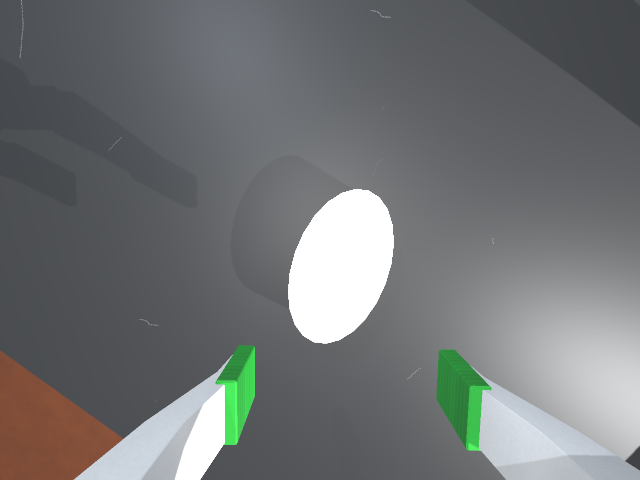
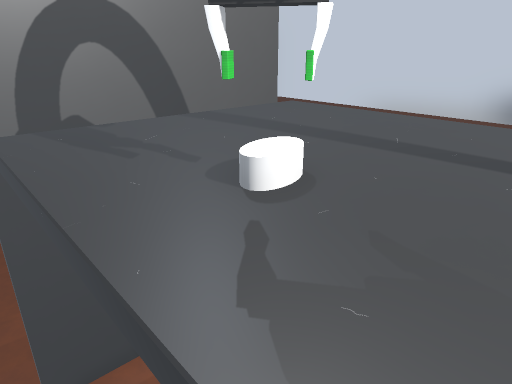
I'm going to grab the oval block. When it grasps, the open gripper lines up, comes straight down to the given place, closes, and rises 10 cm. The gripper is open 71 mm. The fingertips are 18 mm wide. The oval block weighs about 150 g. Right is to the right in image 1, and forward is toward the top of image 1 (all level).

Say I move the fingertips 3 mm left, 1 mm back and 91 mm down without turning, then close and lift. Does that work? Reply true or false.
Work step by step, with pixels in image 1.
Open fingertips: (280, 303) and (382, 305)
Their height above the table: 15 mm
Way in: clear.
The fingers overlap it by 20 mm from their tips.
Width at the pads: 55 mm
Once gripped, the pads press on it about 15° from head-on.
Weight: about 150 g
Center of mass: (338, 263), 29 mm horizontally from the middle of where it's gripped
The pads can hold that.
Answer: true

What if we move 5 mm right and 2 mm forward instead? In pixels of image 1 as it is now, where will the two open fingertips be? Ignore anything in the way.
(267, 366) and (449, 369)

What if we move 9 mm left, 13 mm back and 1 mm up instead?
(231, 404) and (412, 408)

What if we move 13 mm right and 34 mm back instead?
(290, 451) and (467, 455)

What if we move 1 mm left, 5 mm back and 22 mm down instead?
(263, 357) and (416, 360)
